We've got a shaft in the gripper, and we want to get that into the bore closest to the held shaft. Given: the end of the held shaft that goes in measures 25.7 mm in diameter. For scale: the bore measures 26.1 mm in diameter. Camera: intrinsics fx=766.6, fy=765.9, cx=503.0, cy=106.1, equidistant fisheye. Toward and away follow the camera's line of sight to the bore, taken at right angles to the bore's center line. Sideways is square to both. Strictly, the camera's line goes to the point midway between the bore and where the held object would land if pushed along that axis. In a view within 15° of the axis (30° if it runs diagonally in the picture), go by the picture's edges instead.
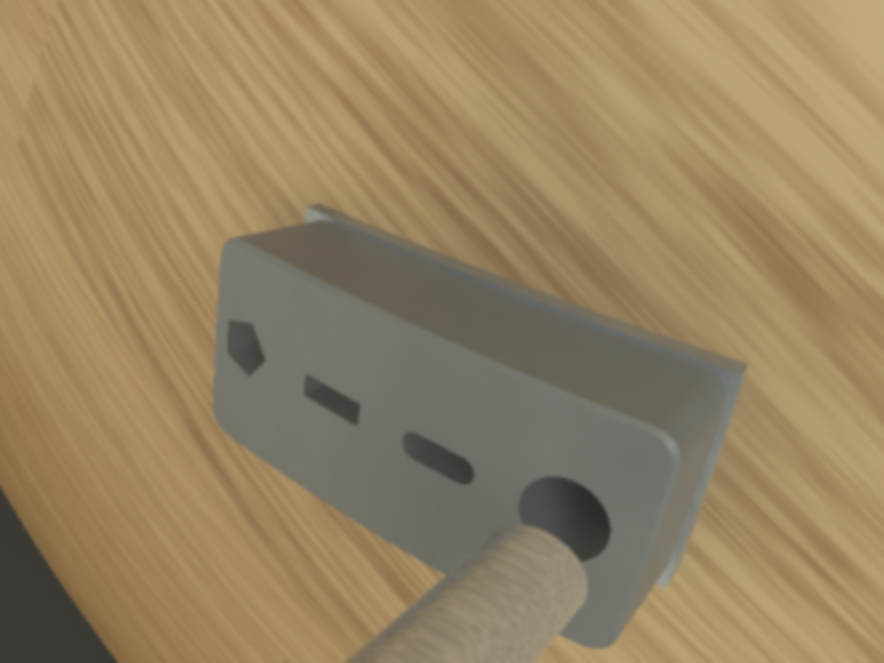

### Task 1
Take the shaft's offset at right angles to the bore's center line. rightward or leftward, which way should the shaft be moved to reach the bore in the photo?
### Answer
leftward
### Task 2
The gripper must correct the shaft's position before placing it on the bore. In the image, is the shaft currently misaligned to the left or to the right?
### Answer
To the right
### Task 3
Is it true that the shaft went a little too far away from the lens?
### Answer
No
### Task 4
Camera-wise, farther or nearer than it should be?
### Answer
Nearer
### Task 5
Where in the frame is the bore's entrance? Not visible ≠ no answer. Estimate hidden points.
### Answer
(563, 520)
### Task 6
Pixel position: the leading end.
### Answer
(537, 568)
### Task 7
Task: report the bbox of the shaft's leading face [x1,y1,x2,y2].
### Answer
[492, 527, 583, 608]
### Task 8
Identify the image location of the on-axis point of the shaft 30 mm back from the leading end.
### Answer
(460, 648)
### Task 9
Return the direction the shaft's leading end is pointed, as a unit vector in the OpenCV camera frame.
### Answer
[0.51, -0.07, 0.86]
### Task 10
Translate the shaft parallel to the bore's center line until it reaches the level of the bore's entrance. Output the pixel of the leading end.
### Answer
(590, 511)
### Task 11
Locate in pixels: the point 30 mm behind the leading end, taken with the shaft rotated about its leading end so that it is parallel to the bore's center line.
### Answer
(461, 643)
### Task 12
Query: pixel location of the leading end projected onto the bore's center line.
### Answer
(507, 575)
